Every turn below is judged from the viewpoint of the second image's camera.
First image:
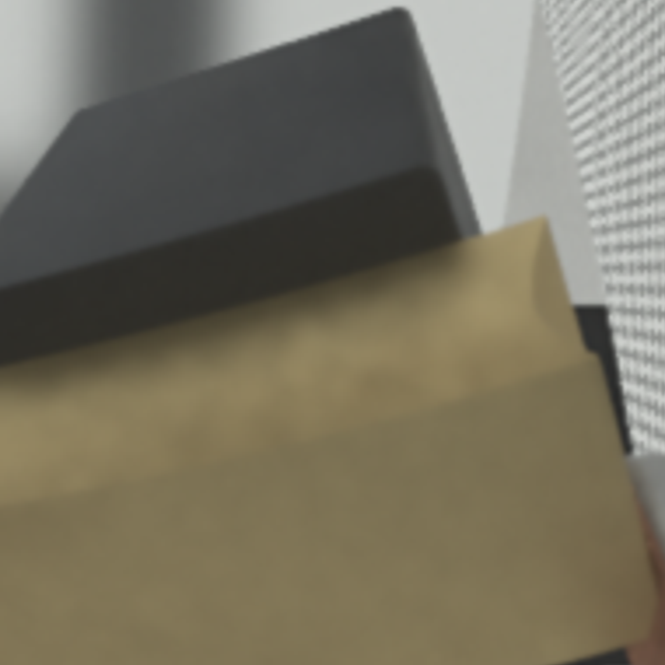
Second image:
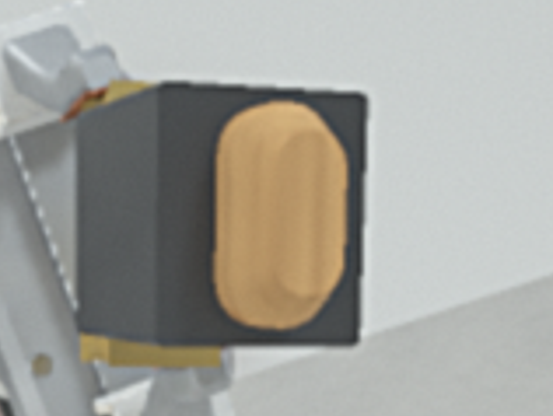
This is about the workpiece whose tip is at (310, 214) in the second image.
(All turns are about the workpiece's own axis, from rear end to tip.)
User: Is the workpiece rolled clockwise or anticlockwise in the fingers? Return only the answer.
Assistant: Clockwise
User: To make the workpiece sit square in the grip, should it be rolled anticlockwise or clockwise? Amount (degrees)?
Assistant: Anticlockwise, 20 deg
